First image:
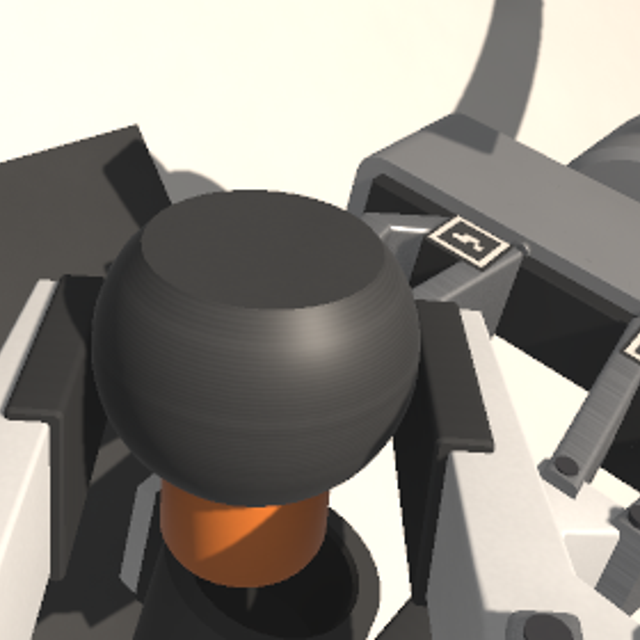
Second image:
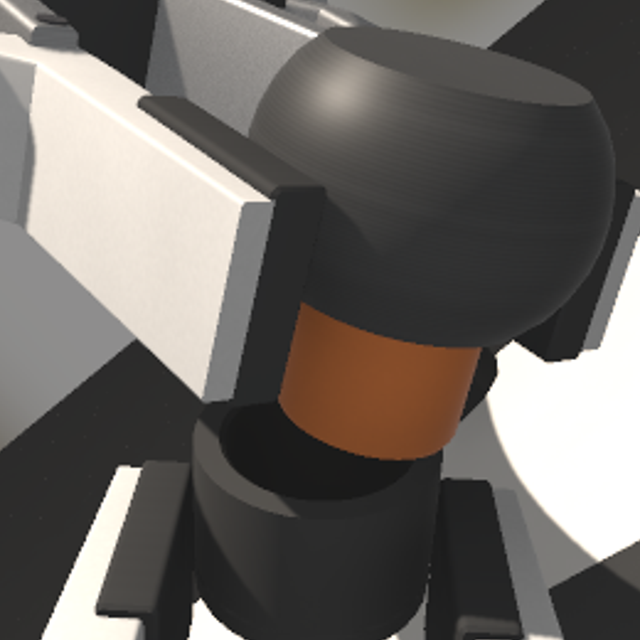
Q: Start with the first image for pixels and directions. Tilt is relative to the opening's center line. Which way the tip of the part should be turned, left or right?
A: It should be turned to the left.

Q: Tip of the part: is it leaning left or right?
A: Right.

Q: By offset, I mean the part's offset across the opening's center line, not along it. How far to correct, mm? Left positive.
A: -6 mm

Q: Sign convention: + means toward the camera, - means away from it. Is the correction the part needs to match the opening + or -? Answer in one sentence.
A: The correction is +.

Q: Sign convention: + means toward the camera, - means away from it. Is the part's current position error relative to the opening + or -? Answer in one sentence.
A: The error is -.

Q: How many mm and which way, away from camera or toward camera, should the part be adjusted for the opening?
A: 1 mm toward the camera.
